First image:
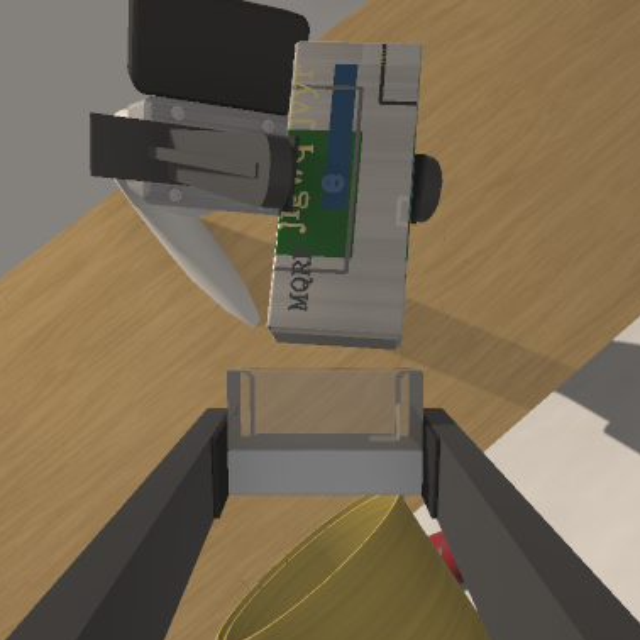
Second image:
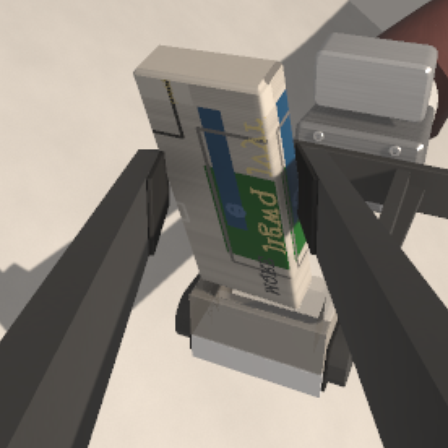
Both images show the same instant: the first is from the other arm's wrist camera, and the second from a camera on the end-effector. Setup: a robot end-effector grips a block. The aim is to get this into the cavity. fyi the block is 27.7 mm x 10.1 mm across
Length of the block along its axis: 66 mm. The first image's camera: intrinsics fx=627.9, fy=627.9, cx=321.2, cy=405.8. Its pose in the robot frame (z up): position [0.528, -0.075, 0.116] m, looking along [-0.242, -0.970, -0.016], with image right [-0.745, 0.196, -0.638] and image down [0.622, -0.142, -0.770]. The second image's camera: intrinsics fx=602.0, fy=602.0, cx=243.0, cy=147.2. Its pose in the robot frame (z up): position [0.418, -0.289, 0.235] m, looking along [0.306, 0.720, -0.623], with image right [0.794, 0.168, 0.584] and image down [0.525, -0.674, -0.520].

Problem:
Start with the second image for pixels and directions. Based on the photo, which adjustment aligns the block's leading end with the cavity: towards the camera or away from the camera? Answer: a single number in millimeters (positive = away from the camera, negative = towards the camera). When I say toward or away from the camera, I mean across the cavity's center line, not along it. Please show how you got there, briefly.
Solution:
The second image: tip at [255, 280], cavity at [267, 288]
The first image: tip at [334, 341], cavity at [324, 368]
Let g be the gap along the axis, d the offset away from the second image's camera, and s the offset to the right in the second image
s ≈ -3.2 mm
In the second image it looks 1.9 mm out along the axis: 0.73 g + 0.68 d + 0.01 s = 1.9
In the first image it looks 5.7 mm out along the axis: 1.0 g - 0.02 d - 0.01 s = 5.7
Solving: g = 5.6 mm, d = -3.2 mm
Answer: 3.2
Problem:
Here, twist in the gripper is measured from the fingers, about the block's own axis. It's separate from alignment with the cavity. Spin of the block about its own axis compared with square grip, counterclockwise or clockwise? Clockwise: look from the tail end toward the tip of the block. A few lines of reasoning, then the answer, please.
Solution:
Across its tip, its midline runs from [212, 266] to [302, 294]
Square in the fingers, that would run from [206, 285] to [305, 274]
So it's rolled about 27° clockwise
Answer: clockwise
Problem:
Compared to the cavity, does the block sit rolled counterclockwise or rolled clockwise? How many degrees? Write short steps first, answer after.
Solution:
Across its tip, its midline runs from [212, 266] to [302, 294]
Matched to the cavity, that would run from [210, 270] to [304, 290]
So it's rolled about 6° clockwise
Answer: clockwise, 6°
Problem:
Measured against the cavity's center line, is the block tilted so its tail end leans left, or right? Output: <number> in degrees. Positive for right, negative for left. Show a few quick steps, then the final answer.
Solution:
Tip at [255, 280]
50 mm back along its center line: [220, 131]
If it were straight, that would be at [260, 104]
The difference has a component of 37.3 px left
At about 4.77 px/mm, that's 37.3 / 4.77 = 7.8 mm
Its tail end leans asin(7.8 / 50) = 9° that way, so its tip points right
Answer: -9
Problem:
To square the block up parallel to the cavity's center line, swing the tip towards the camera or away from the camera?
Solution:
towards
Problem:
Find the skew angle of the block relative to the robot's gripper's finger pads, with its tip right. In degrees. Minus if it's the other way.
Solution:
10
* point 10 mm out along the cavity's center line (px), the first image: [324, 319]
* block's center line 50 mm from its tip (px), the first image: [353, 122]
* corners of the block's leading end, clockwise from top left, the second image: [219, 255], [308, 281], [296, 307], [205, 278]
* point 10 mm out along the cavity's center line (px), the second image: [269, 259]
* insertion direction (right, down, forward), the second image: [-0.01, 0.87, 0.50]
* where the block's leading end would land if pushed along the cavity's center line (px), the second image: [255, 296]
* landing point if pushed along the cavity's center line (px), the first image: [334, 368]
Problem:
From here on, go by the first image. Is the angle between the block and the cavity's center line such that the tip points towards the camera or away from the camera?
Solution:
towards
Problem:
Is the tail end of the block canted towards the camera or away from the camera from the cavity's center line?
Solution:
away
